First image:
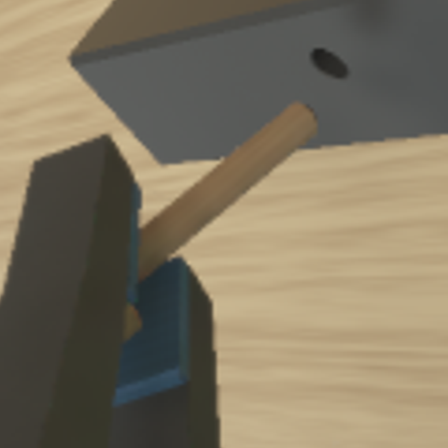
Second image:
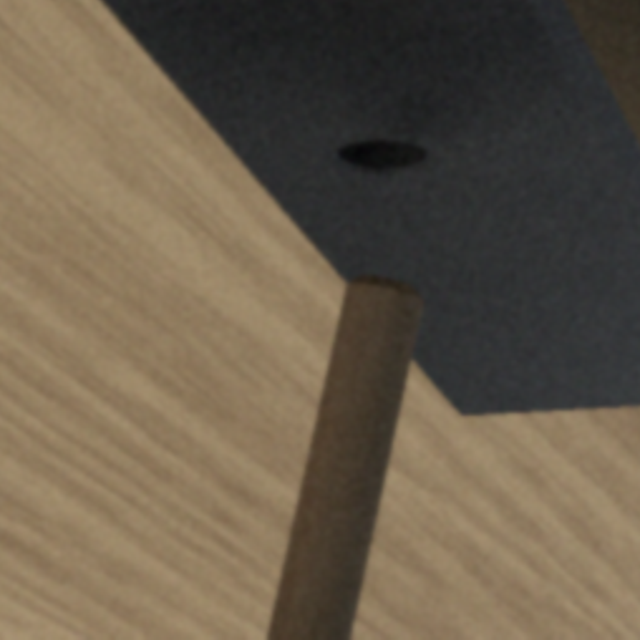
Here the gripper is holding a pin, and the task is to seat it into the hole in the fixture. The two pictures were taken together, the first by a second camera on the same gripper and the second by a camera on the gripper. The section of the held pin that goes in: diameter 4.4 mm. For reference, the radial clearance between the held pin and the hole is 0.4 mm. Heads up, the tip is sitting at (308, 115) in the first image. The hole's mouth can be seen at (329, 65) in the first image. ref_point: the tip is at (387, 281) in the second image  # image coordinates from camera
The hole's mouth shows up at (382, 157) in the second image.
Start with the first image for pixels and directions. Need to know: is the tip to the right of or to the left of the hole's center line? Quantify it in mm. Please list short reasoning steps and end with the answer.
Tip at (308, 115), hole at (329, 65)
Gap along the axis ≈ 7.7 mm
Pushed straight in, it lands at (339, 68)
Its miss has a component of 9.9 px to the right
Scale that way ≈ 8.38 px/mm
Offset = 9.9 / 8.38 = 1.2 mm
So: 1.2 mm right

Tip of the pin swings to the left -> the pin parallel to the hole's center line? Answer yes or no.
Yes

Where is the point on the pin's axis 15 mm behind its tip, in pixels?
(218, 190)

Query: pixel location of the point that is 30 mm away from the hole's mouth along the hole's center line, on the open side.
(198, 264)

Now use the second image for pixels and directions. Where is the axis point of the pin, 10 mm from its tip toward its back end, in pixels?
(347, 463)

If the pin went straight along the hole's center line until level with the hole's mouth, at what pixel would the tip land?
(389, 149)

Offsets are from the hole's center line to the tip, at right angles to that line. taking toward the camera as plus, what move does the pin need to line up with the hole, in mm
-1.3 mm

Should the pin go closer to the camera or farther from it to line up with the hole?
Farther
